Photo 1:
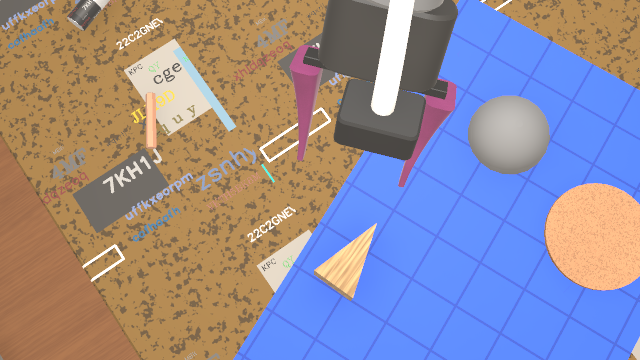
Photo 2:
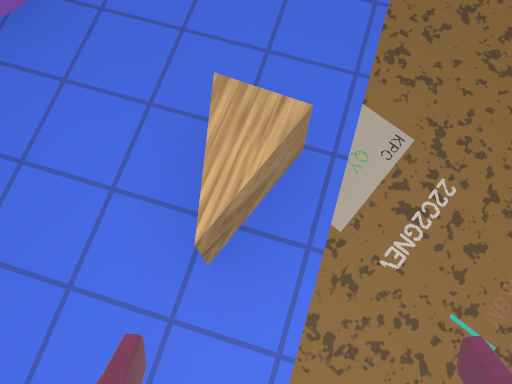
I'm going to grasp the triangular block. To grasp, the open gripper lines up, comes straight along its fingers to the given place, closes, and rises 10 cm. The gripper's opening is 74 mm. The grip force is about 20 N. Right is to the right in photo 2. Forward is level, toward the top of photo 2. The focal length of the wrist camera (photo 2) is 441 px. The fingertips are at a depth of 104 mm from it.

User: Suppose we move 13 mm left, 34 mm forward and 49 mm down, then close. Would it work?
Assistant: Yes.

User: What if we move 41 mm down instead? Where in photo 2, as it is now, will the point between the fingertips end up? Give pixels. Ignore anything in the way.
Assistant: [290, 350]

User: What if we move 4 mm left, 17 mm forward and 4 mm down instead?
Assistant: [280, 281]

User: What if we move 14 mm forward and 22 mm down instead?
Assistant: [292, 301]

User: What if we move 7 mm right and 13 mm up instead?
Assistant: [338, 353]

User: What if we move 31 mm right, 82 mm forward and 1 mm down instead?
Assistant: [395, 59]

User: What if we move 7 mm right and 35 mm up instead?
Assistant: [362, 356]
